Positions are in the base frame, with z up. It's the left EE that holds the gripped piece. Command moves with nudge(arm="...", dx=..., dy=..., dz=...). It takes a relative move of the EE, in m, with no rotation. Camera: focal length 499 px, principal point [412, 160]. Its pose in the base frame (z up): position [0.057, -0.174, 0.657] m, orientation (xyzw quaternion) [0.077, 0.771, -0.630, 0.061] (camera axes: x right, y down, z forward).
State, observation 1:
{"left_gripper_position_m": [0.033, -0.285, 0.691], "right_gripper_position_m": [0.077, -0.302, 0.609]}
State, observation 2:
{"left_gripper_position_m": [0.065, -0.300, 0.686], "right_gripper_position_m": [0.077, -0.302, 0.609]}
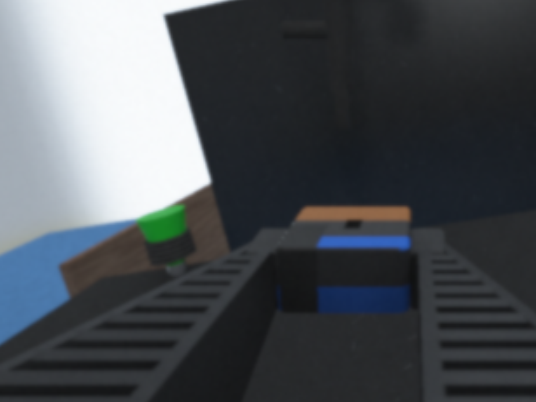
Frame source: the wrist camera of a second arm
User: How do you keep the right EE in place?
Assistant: nudge(arm="right", dx=0.000, dy=0.000, dz=0.000)
